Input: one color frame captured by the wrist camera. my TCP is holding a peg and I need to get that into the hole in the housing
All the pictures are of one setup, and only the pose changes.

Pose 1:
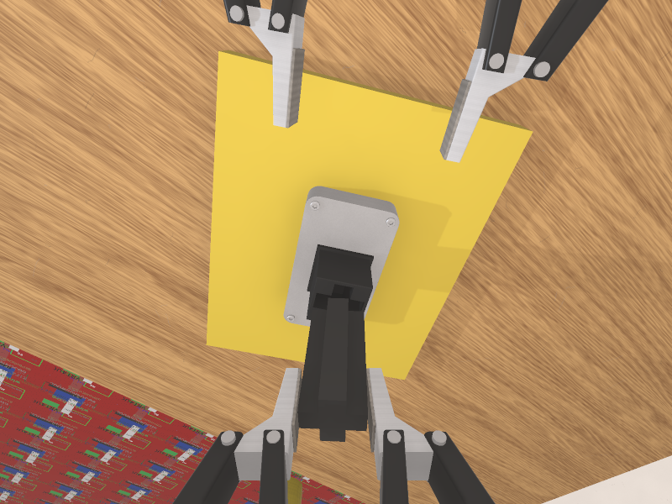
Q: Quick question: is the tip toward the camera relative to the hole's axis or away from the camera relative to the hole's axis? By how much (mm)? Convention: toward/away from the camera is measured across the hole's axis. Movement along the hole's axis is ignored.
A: 0.0 mm

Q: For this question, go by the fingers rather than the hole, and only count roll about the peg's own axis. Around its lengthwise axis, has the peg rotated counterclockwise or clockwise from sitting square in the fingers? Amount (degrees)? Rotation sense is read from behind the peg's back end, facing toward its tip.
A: 0°

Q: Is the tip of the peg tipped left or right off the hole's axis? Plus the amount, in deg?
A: Right, 1°

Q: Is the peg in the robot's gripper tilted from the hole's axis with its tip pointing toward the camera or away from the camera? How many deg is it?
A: 0°
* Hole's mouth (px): (338, 304)

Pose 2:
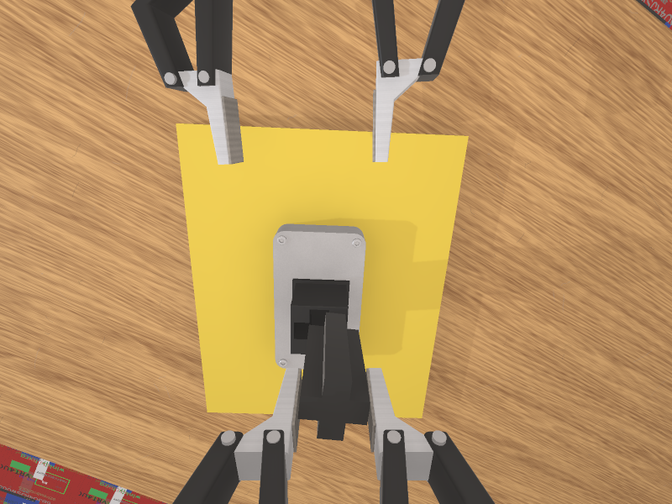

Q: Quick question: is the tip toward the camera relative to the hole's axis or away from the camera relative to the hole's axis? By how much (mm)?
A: Away, 1.1 mm

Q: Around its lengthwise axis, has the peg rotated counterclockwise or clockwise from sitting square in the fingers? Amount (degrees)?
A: Clockwise, 7°

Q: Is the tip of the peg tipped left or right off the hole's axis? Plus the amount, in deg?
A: 0°

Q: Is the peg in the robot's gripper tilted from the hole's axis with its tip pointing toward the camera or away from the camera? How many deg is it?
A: Away, 5°
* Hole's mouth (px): (318, 331)

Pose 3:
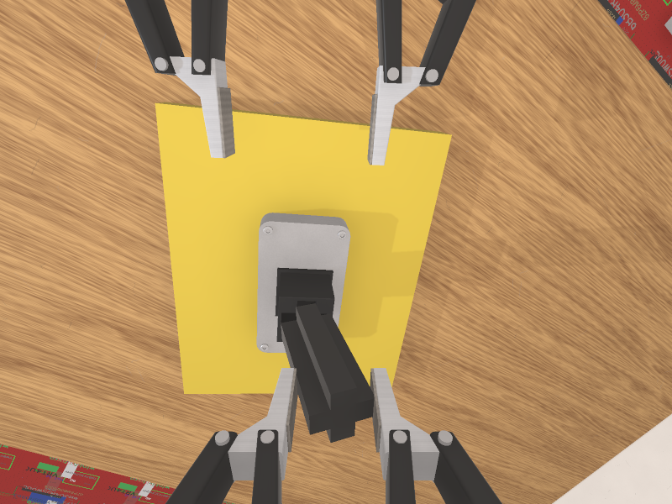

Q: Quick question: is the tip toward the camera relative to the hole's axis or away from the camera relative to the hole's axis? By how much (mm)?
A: Toward, 5.6 mm

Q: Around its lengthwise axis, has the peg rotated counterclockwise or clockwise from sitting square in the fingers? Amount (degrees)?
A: 0°

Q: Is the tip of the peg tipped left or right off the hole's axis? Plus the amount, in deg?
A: Left, 12°

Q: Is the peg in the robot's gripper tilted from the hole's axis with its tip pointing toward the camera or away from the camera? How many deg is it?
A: Toward, 1°
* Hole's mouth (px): (305, 321)

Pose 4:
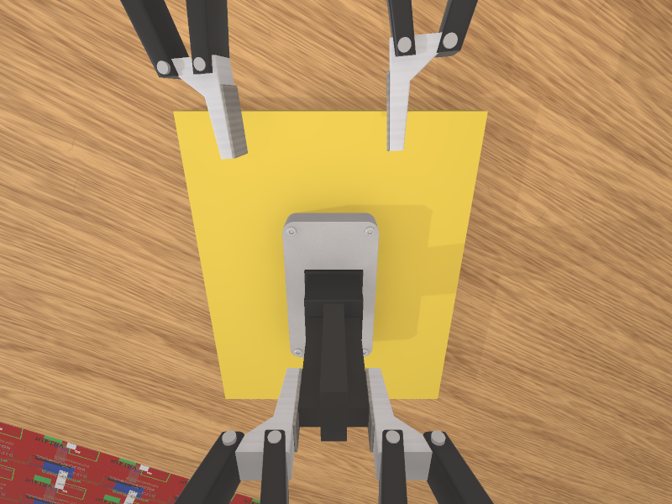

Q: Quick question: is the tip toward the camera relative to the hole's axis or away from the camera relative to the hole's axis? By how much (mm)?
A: 0.0 mm

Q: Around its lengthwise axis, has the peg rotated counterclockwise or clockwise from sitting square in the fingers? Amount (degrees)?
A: 0°

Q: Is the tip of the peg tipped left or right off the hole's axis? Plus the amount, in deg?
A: 0°

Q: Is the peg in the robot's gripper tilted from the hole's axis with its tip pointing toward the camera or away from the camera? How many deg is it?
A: 0°
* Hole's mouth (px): (333, 324)
